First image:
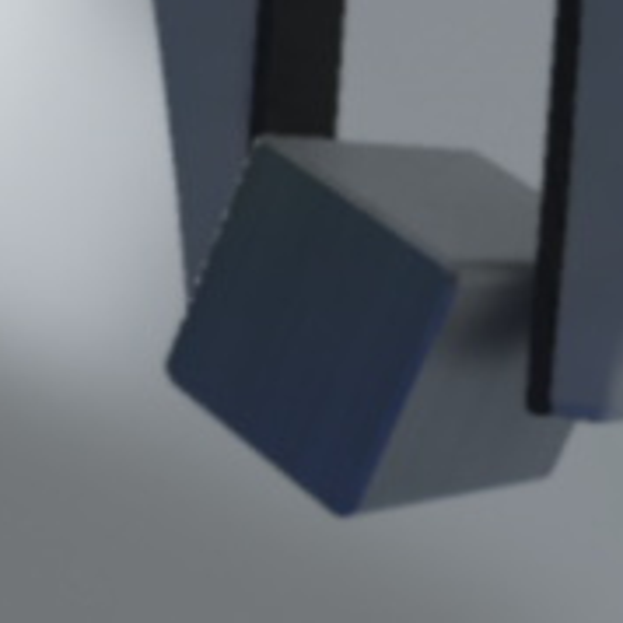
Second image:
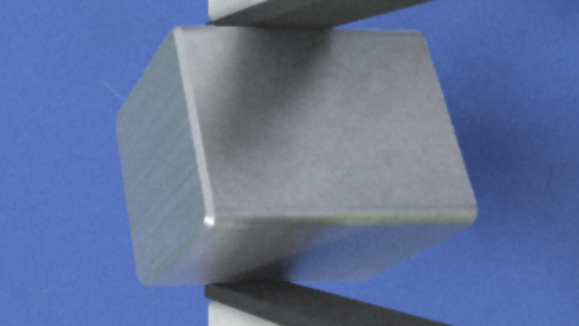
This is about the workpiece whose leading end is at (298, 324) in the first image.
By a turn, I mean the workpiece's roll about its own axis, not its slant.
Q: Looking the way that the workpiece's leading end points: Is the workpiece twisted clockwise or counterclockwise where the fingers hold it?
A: counterclockwise

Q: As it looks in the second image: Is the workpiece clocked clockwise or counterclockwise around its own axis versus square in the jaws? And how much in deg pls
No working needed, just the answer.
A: counterclockwise, 24 degrees

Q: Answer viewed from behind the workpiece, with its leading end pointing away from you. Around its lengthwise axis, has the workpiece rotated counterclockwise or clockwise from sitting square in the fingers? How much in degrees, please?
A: counterclockwise, 24 degrees
